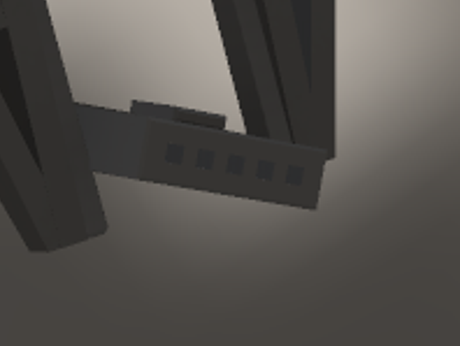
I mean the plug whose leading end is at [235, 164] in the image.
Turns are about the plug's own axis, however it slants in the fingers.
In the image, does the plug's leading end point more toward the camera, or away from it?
Toward
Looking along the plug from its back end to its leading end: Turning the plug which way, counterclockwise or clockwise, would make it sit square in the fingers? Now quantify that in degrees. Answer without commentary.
Clockwise, 25.2°
